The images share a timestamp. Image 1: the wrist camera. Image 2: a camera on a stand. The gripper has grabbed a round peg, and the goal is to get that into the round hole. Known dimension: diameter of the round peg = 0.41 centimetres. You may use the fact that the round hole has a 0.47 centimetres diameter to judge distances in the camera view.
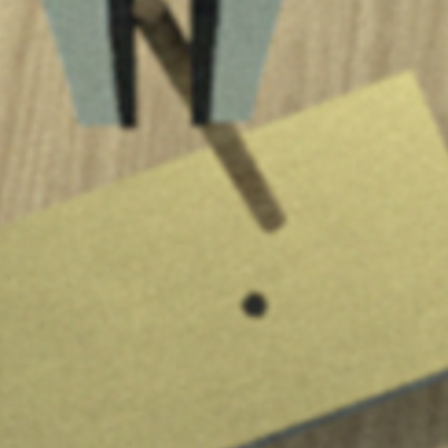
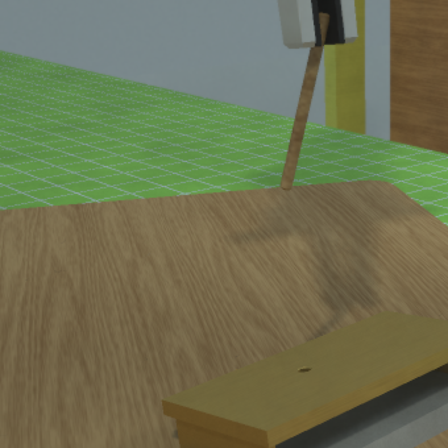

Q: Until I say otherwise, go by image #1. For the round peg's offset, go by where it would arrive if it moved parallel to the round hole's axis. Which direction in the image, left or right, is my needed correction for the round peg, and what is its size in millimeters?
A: Right, 1.2 mm
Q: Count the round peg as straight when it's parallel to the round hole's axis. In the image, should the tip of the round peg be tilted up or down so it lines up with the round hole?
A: up
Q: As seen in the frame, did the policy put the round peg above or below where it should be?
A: Above
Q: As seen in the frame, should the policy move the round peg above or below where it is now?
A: Below
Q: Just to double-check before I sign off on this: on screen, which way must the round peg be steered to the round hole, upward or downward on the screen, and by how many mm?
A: Downward, 1.4 mm
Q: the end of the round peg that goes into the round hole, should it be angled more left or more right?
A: left
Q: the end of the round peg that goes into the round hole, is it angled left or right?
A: right
